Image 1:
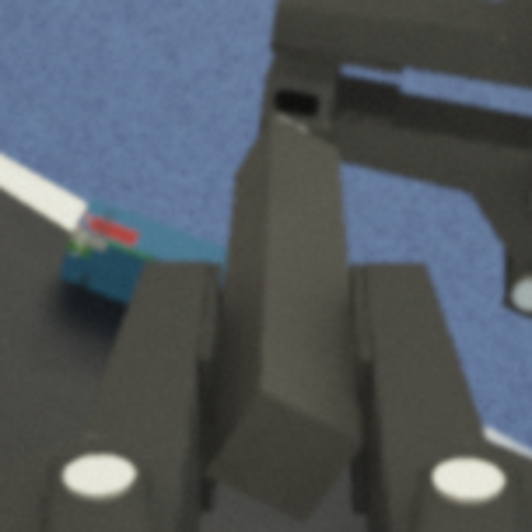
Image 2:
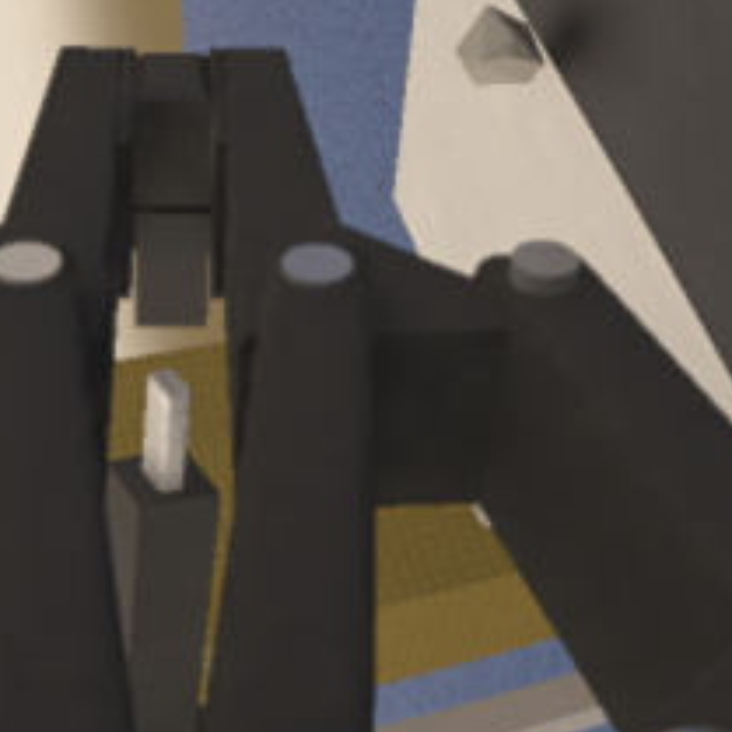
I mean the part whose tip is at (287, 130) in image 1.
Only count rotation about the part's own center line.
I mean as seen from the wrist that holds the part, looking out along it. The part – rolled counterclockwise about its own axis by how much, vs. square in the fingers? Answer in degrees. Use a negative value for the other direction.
-30
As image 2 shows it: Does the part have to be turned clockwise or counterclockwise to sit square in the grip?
clockwise
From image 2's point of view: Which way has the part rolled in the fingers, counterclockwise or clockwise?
counterclockwise
